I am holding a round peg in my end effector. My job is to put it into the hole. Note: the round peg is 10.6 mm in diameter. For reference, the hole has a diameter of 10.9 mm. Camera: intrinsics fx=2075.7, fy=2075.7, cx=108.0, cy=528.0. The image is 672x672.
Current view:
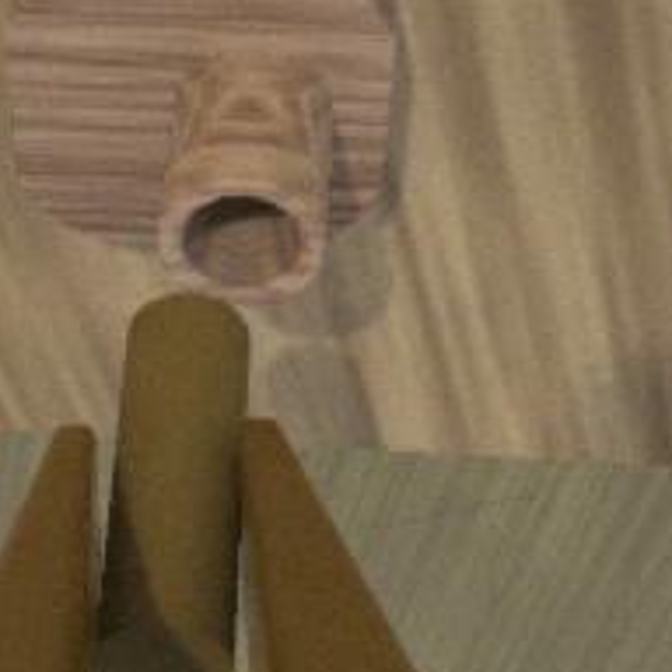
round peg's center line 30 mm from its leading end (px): [167, 612]

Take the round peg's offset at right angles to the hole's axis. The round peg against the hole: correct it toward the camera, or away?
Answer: away

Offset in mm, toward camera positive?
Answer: 0.9 mm
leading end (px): [188, 338]
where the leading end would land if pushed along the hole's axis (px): [199, 237]
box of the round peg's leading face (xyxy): [127, 293, 250, 382]
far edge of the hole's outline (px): [236, 293]
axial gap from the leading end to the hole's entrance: 12.8 mm

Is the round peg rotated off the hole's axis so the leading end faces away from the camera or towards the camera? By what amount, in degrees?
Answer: away, 1°
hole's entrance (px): [240, 248]

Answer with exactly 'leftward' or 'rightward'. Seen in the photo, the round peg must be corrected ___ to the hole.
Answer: rightward

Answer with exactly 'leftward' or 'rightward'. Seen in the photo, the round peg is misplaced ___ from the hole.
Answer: leftward
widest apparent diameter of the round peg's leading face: 123 px
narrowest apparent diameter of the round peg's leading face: 89 px
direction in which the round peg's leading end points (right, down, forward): [0.08, -0.75, 0.65]
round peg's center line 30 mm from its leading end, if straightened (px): [159, 614]
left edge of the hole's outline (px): [180, 243]
